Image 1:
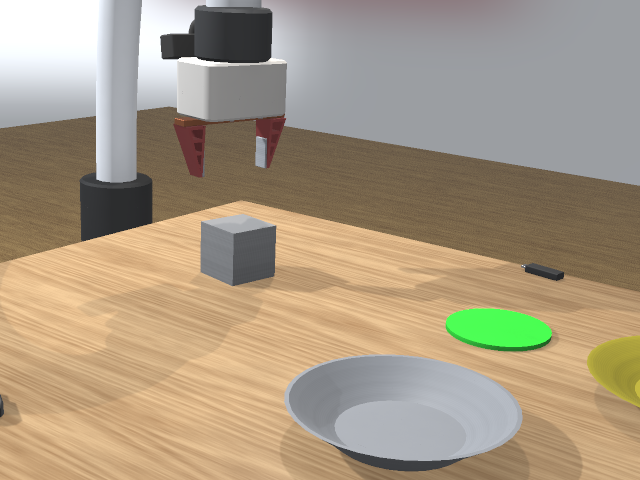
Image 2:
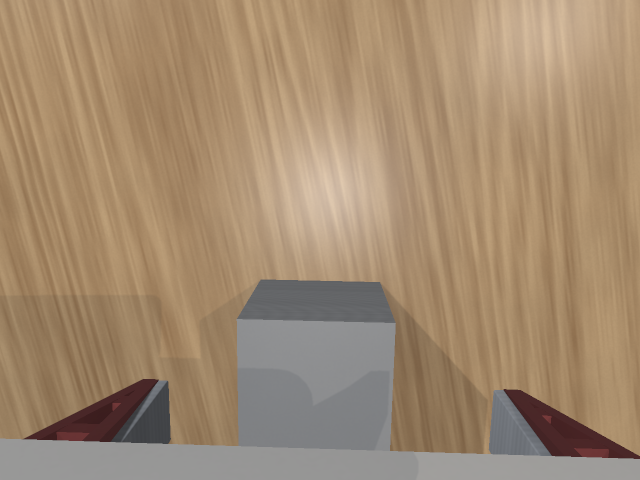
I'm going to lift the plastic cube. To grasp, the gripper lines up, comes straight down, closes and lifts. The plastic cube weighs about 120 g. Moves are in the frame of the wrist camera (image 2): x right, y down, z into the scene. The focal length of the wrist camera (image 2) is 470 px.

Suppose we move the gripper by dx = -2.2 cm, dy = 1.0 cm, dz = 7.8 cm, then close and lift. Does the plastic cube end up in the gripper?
No.
